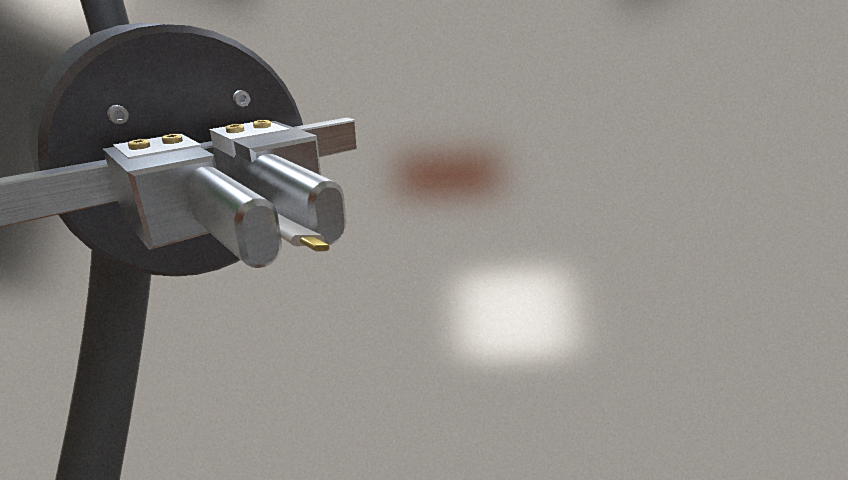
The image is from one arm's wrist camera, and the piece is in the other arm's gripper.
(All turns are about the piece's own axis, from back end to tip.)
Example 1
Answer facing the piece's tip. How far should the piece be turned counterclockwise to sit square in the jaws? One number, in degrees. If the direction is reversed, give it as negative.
+17.1

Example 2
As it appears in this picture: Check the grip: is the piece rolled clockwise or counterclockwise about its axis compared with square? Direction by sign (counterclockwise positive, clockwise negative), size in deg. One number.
-17.1

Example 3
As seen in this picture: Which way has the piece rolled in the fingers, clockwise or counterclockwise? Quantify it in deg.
17.1° clockwise
